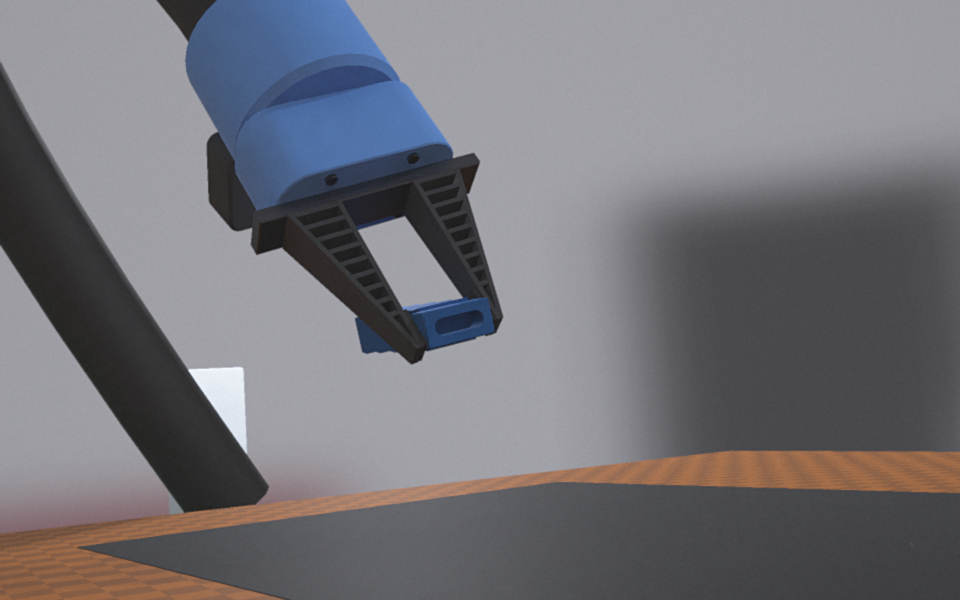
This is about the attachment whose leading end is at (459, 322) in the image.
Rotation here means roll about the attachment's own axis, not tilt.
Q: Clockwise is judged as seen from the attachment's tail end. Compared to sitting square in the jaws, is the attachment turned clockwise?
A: no
